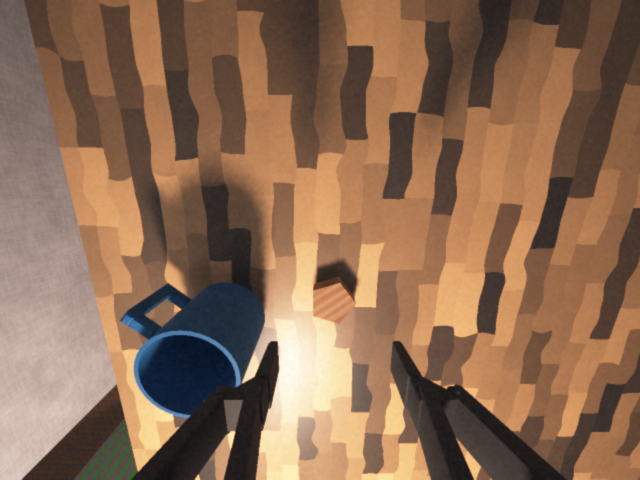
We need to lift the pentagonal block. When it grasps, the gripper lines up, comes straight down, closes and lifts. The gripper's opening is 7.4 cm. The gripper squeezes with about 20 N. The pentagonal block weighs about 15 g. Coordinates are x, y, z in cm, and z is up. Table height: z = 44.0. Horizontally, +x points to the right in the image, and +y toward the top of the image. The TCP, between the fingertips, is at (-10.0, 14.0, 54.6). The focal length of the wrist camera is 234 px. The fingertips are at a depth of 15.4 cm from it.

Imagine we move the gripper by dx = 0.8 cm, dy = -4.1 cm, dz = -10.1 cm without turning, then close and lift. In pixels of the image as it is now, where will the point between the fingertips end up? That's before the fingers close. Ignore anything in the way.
(335, 320)

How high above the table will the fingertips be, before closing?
0.5 cm

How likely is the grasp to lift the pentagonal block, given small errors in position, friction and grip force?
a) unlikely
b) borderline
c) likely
a
